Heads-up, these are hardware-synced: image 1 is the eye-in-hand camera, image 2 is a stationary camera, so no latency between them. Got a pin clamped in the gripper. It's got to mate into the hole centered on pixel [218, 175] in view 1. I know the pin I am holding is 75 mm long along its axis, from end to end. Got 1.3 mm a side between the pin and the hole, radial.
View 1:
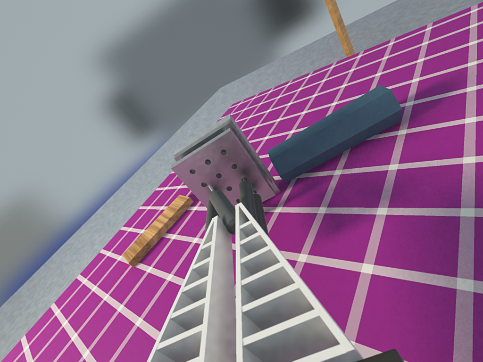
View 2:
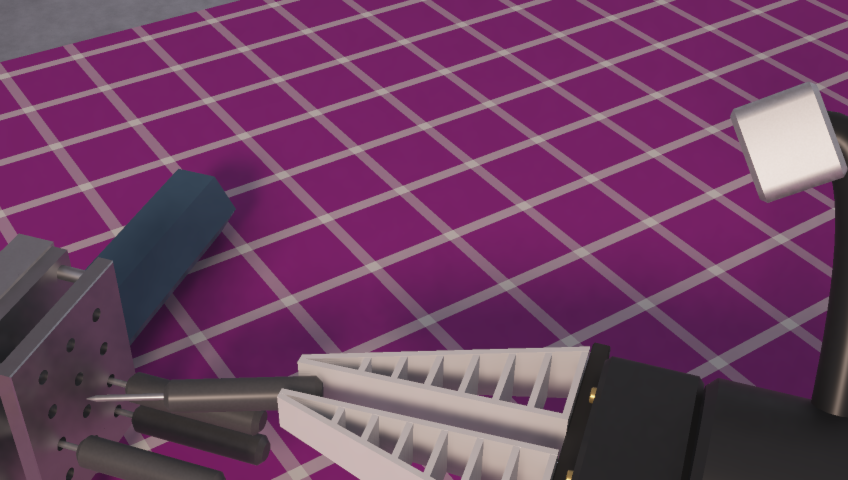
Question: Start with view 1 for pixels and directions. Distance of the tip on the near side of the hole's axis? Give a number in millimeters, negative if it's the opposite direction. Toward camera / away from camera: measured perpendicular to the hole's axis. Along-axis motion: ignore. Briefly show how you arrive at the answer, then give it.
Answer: View 1: tip at [208, 184], hole at [218, 175]
View 2: tip at [86, 398], hole at [79, 379]
Let g be the gap along the axis, d the offset away from view 1's camera, and s the offset to the right in view 1
s ≈ -7.5 mm
In view 1 it looks 7.3 mm out along the axis: 0.5 g + 0.87 d + 0.03 s = 7.3
In view 2 it looks 4.2 mm out along the axis: 0.88 g + 0.1 d + 0.47 s = 4.2
Solving: g = 8.3 mm, d = 3.9 mm
=> -3.9

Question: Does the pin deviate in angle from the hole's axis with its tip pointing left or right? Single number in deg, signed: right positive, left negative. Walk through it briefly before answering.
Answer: Tip at [208, 184]
50 mm back along its center line: [225, 209]
If it were straight, that would be at [204, 225]
The difference has a component of 19.2 px right
At about 1.58 px/mm, that's 19.2 / 1.58 = 12.2 mm
Its tail end leans asin(12.2 / 50) = 14° that way, so its tip points left
=> -14

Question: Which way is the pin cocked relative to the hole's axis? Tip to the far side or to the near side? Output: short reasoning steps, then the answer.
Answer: Tip at [208, 184]
50 mm back along its center line: [225, 209]
If it were straight, that would be at [204, 225]
The difference has a component of 14.7 px to the near side
At about 1.24 px/mm, that's 14.7 / 1.24 = 11.9 mm
Its tail end leans asin(11.9 / 50) = 14° that way, so its tip points to the far side
=> far side
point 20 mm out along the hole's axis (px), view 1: [218, 188]
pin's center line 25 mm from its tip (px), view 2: [165, 396]
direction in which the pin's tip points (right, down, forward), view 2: [-1.00, 0.03, -0.02]
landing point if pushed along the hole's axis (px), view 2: [63, 392]
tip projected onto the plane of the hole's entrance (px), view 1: [209, 179]

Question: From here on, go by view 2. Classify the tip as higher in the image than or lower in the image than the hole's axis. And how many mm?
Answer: 5.4 mm lower

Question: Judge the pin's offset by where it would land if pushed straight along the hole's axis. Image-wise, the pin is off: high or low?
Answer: Low

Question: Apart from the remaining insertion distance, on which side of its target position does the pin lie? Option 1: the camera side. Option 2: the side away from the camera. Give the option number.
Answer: 1

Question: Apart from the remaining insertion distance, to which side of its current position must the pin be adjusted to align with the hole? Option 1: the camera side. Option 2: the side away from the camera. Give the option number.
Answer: 2

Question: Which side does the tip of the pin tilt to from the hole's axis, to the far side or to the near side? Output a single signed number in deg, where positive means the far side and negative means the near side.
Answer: -11

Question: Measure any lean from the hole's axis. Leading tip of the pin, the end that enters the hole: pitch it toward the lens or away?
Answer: Away
